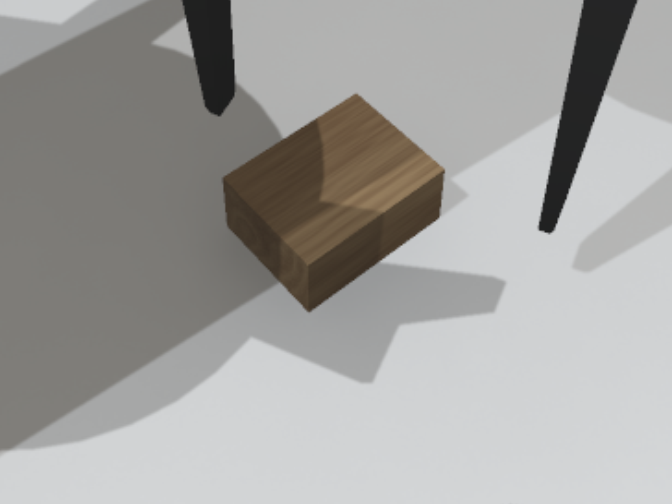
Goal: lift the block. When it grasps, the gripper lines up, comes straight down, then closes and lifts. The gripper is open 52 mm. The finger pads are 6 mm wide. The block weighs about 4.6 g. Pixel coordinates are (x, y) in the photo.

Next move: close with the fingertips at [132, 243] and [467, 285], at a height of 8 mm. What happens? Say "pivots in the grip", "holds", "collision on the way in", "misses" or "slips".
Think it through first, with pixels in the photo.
Way in: clear.
The fingers overlap it by 5 mm from their tips.
They meet a corner or a slope.
That's too steep for friction to hold.
Answer: slips
